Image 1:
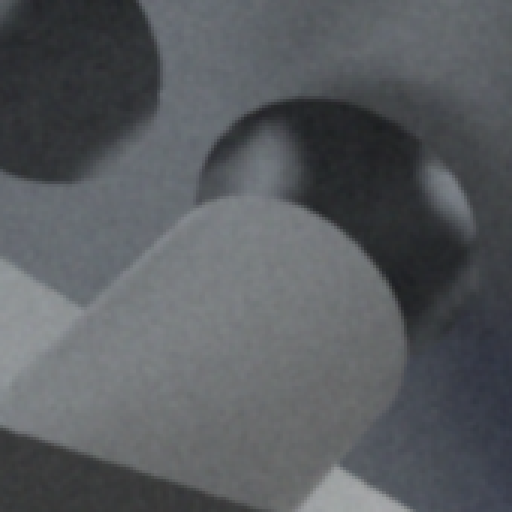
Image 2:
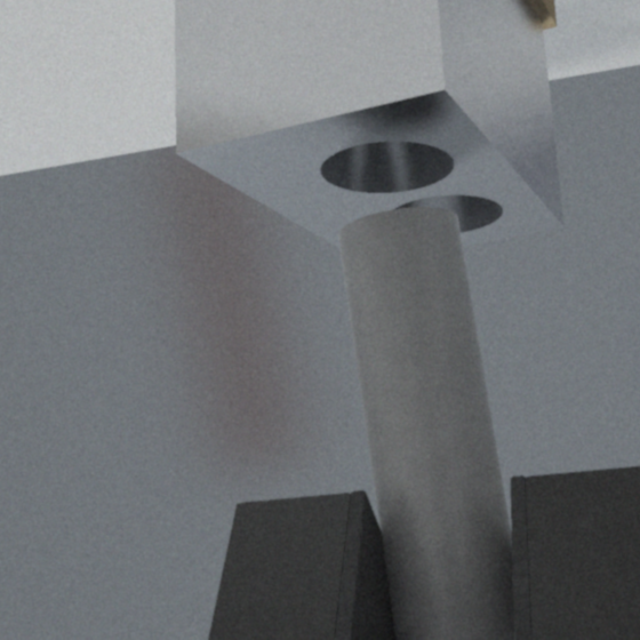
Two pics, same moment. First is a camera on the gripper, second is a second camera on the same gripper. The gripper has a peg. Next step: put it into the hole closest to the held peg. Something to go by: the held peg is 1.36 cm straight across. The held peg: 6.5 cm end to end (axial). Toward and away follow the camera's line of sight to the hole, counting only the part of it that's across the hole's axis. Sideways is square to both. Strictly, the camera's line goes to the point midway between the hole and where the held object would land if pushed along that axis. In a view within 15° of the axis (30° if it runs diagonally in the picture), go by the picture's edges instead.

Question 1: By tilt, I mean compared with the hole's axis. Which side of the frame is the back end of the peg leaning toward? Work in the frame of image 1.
Left

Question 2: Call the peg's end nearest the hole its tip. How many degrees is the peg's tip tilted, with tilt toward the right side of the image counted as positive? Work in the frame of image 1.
3.4°

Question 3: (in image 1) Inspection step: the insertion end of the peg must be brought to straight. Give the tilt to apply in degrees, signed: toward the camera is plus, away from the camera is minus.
-4.3°

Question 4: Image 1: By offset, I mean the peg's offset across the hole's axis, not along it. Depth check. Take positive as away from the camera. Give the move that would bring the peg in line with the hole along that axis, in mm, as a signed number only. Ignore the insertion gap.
-1

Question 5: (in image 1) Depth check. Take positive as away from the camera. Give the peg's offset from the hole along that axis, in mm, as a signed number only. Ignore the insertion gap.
+1

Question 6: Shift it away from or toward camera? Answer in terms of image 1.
Toward
